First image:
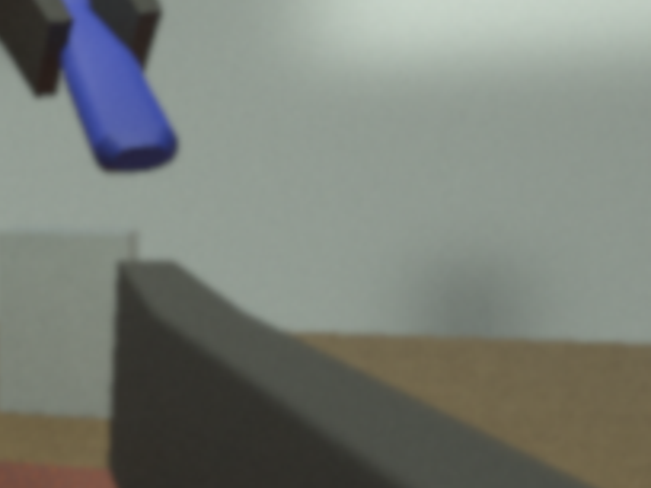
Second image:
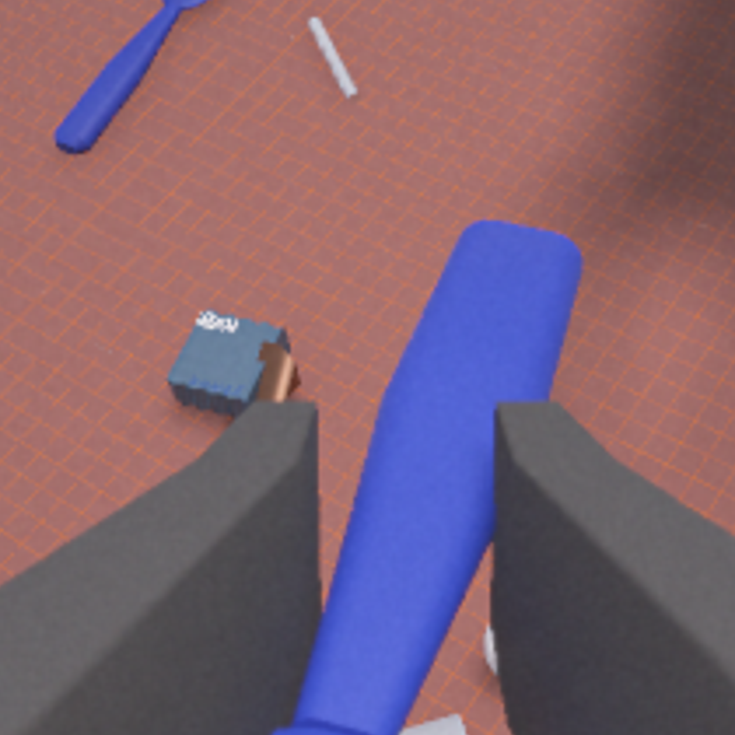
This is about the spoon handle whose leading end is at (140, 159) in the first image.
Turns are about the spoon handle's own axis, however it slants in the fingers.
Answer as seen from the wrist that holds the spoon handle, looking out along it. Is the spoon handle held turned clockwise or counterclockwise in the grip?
Clockwise
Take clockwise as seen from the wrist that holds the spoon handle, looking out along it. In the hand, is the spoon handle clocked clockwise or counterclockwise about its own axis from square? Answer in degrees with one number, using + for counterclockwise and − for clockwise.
-7
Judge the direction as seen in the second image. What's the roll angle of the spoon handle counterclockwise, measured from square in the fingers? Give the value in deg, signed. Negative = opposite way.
-7
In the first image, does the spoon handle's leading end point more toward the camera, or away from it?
Toward
